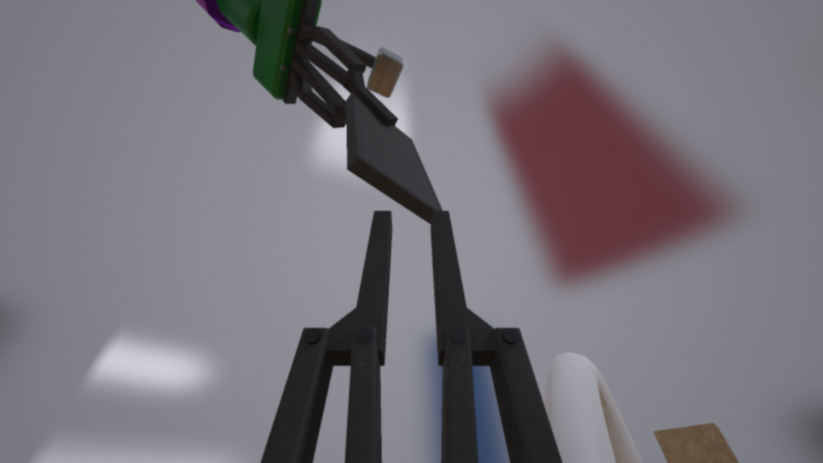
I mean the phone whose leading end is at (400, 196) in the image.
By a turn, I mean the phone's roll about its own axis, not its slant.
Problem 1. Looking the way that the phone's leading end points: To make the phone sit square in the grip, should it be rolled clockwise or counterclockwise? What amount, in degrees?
clockwise, 17.0°

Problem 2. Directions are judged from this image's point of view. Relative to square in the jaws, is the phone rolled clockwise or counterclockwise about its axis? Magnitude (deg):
clockwise, 17.0°

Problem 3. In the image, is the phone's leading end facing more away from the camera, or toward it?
toward

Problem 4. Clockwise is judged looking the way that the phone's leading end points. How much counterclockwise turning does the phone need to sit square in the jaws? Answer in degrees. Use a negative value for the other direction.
-17.0
